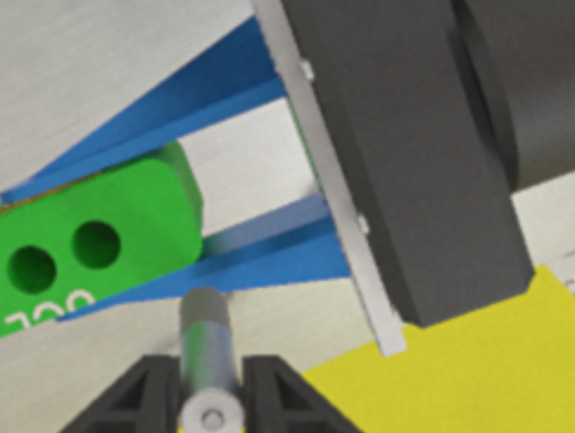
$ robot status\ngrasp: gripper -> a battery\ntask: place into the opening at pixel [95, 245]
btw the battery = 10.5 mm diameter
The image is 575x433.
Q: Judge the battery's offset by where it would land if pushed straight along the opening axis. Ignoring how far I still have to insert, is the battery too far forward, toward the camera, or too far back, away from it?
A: It's too far back.
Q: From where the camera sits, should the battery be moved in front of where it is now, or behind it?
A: in front
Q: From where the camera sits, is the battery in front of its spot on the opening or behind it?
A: behind
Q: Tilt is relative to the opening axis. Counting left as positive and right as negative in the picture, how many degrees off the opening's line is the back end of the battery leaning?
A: -4°
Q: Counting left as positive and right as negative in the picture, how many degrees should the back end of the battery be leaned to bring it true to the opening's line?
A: 4°
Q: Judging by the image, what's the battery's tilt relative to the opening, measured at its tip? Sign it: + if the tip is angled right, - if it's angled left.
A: -4°
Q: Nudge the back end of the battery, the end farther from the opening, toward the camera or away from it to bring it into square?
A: Toward the camera
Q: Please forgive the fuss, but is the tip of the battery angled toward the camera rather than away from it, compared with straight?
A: Yes
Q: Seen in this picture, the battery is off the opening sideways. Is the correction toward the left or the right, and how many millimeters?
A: Toward the left, 25.6 mm
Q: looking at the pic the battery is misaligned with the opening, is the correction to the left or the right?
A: to the left
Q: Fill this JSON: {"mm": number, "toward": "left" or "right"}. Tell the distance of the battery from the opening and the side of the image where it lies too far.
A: {"mm": 25.6, "toward": "right"}
